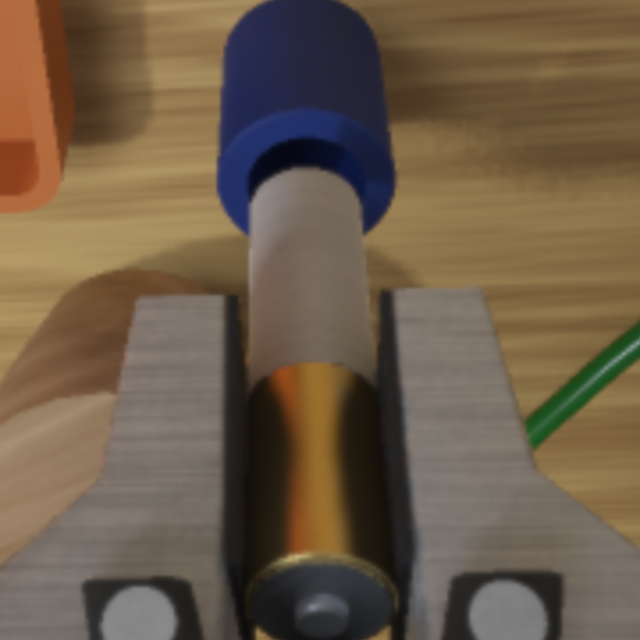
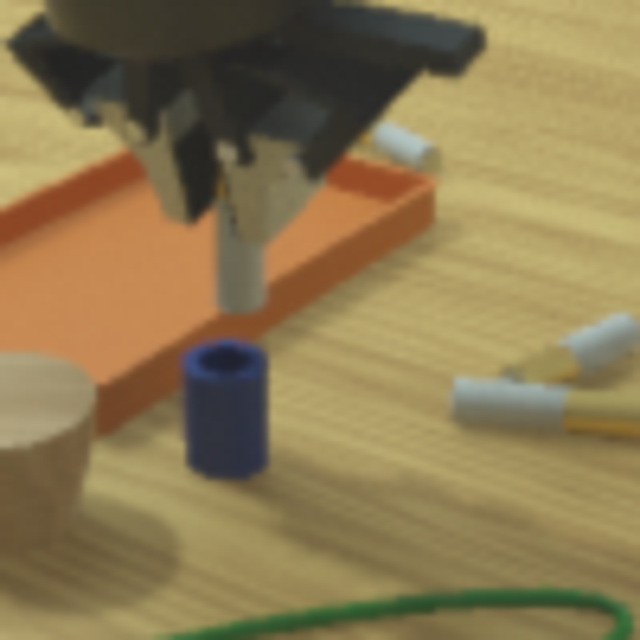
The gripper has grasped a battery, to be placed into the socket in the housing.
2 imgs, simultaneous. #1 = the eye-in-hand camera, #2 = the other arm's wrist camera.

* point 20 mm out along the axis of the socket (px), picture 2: (225, 274)
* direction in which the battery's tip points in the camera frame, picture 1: [0.04, -0.54, 0.84]
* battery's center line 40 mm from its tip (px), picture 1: (319, 558)
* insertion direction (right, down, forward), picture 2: [-0.02, 0.81, 0.59]
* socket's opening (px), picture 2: (225, 359)
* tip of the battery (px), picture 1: (305, 210)
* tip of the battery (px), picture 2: (239, 304)
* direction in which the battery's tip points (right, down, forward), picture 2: [-0.02, 0.81, 0.59]
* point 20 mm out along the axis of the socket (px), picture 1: (311, 316)
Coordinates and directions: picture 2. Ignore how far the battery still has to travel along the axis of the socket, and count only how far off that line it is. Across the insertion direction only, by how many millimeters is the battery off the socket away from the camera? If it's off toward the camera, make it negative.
+4.4 mm
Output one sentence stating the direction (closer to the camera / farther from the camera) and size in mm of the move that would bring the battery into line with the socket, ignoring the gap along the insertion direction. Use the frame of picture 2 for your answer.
Move it 4.4 mm closer to the camera.
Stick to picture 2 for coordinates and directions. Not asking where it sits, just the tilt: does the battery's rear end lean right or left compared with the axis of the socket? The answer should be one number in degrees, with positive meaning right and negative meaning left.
0
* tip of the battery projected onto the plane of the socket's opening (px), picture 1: (302, 144)
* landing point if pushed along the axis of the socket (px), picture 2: (239, 349)
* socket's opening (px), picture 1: (306, 185)
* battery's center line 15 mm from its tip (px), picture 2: (239, 239)
